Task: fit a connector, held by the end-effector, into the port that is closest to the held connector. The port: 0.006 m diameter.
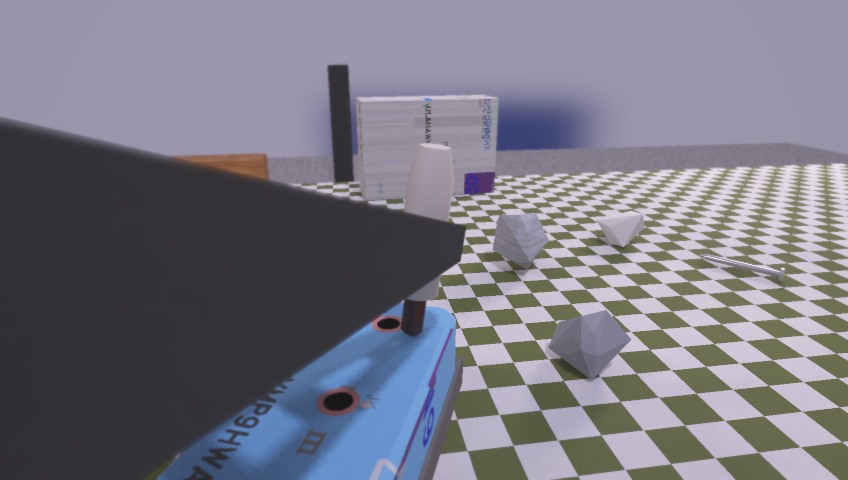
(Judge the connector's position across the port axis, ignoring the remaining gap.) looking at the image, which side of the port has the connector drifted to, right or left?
right

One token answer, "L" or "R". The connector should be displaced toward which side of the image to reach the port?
L

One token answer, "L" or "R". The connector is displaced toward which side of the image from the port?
R

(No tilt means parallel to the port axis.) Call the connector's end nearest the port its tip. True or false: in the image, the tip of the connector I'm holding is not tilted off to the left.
False

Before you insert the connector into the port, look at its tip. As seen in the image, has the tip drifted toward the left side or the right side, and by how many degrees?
The left side, 7 degrees

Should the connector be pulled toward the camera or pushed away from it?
pushed

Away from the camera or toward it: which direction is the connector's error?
Toward the camera.
